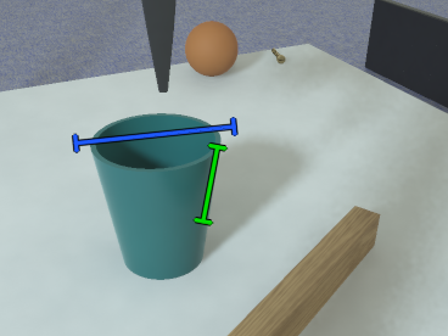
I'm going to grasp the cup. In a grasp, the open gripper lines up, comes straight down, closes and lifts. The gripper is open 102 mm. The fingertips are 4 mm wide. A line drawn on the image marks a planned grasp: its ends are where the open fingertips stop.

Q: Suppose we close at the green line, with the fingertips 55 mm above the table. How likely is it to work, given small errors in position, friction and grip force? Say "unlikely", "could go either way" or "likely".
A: unlikely
